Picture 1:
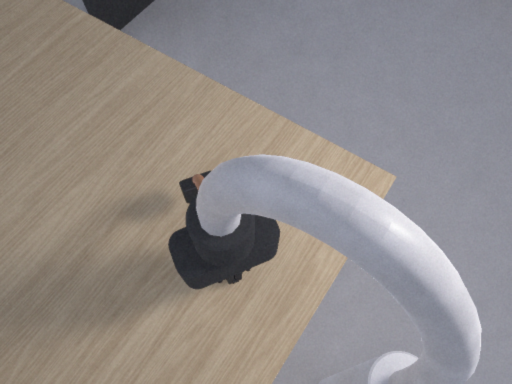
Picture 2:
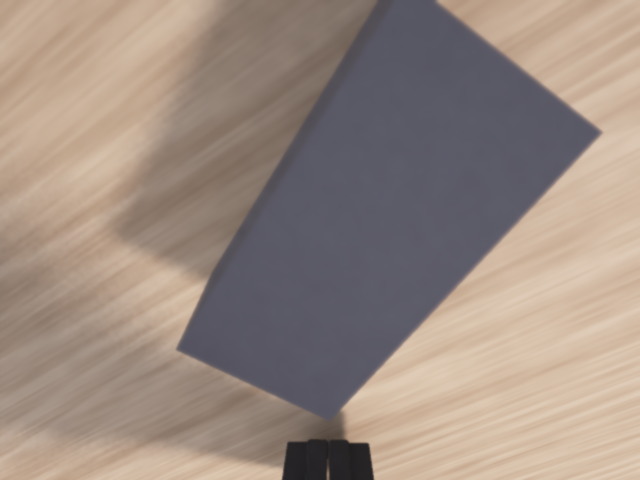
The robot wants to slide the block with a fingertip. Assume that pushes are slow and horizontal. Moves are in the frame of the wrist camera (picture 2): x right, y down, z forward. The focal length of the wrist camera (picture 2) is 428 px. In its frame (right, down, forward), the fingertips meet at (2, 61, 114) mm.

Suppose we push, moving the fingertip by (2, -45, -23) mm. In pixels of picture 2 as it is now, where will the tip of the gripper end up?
(340, 316)

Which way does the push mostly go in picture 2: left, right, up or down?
up

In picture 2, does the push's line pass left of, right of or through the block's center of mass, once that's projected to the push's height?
Through it

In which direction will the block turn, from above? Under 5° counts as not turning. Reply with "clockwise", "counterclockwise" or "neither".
neither
